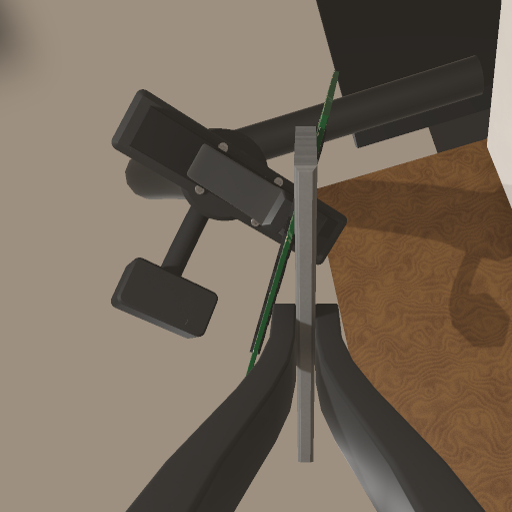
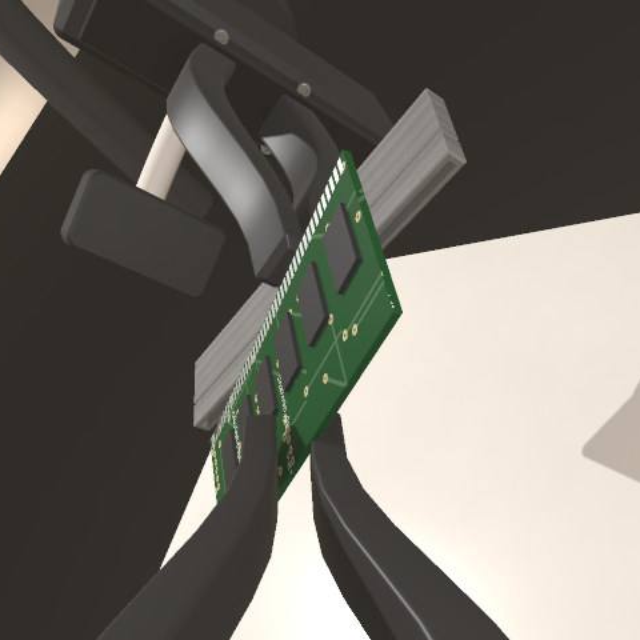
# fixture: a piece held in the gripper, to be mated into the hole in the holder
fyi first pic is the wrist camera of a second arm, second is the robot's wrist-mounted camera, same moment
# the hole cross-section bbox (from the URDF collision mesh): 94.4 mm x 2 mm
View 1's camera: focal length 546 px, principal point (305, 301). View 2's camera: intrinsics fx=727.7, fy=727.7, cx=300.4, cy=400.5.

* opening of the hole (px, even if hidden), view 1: (305, 291)
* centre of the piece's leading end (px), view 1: (279, 272)
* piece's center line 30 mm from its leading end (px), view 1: (292, 221)
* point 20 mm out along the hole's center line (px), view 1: (305, 254)
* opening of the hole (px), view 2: (306, 318)
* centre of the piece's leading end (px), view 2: (265, 325)
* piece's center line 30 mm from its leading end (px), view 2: (285, 437)
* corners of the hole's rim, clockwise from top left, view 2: (441, 168), (449, 173), (211, 424), (204, 421)
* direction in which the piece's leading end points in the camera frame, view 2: [-0.16, -0.81, 0.57]
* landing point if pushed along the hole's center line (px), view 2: (265, 320)
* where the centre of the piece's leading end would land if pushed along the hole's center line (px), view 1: (278, 275)
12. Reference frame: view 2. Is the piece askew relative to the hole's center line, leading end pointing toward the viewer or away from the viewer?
toward
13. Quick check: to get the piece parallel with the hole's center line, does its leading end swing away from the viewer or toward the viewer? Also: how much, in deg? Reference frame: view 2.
away, 4°
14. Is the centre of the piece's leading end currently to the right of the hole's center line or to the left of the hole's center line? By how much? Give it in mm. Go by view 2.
left, 9.4 mm
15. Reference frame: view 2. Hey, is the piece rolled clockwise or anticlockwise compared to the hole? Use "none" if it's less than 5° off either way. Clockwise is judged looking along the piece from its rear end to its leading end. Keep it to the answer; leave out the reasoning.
anticlockwise
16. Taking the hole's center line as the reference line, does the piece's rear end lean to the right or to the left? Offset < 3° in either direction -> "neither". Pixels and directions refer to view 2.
right
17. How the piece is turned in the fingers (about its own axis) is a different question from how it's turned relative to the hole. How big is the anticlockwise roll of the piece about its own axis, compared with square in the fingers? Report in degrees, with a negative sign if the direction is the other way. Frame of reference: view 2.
-21
